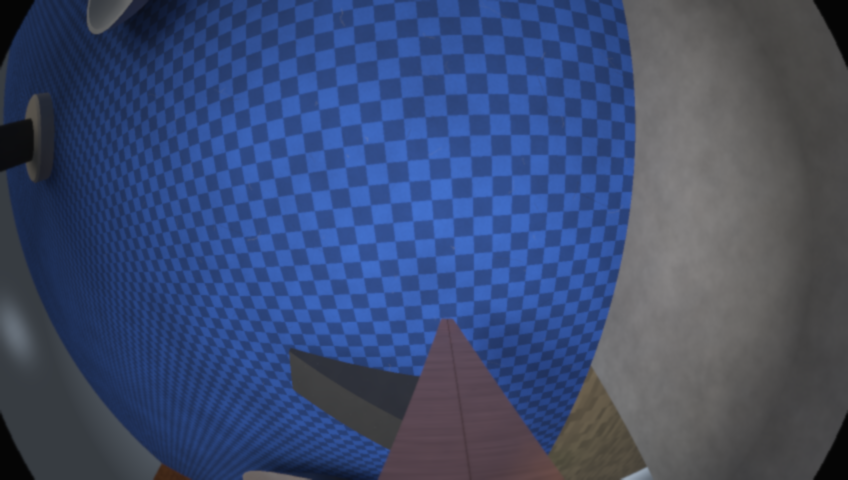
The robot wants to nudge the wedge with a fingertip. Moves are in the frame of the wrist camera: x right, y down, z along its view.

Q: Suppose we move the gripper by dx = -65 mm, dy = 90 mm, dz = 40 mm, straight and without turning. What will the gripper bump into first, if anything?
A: The wedge

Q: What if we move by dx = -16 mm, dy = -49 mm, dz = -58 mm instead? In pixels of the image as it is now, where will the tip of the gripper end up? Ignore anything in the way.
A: (385, 160)

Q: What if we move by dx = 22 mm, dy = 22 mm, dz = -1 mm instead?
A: (496, 373)
